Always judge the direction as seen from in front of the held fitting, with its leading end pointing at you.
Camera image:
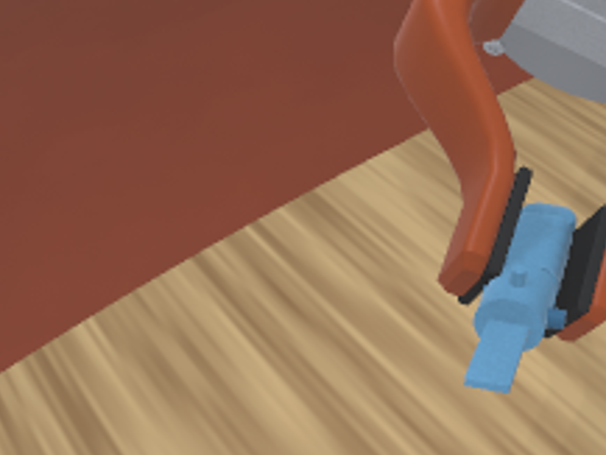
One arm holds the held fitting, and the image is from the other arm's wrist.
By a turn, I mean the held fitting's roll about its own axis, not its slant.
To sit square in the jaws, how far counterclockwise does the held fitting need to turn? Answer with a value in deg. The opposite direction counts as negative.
-22
